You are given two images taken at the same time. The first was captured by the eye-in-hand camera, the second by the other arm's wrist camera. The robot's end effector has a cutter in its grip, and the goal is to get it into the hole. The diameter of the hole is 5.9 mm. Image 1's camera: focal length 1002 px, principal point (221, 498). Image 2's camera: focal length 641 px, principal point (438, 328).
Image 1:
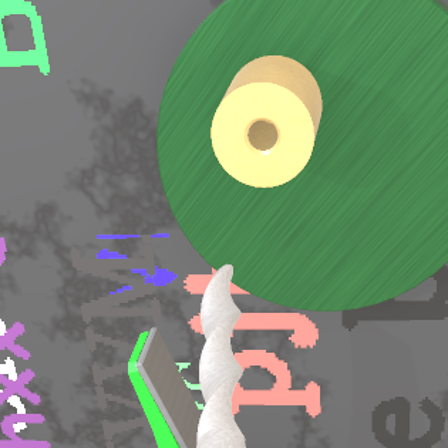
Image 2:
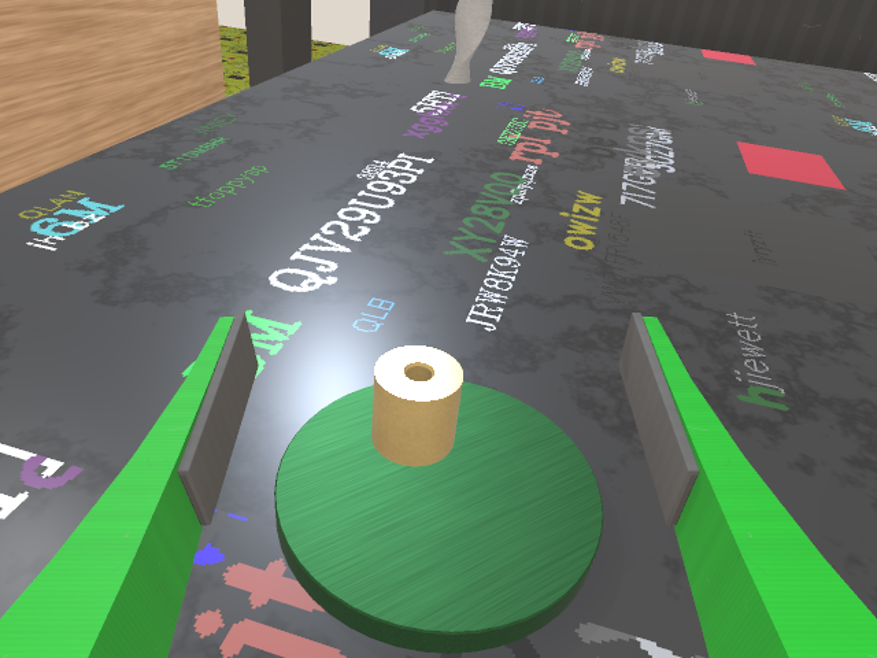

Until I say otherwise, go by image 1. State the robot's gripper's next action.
Swing the cutter's tail end 10 deg left, pivoting on its leading end. Shift the cutter 1.9 mm left. Then slide it straight in.
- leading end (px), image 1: (221, 279)
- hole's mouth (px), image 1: (262, 136)
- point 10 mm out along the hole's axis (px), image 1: (255, 153)
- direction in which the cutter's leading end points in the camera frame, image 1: [0.00, -0.66, 0.75]
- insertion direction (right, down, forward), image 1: [0.16, -0.60, 0.78]
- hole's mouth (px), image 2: (419, 371)
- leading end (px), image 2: (457, 80)
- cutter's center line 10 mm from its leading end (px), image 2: (472, 18)
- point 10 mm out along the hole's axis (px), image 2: (422, 335)
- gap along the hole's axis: 63.7 mm
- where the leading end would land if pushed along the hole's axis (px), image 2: (426, 374)
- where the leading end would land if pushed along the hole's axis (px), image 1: (272, 138)
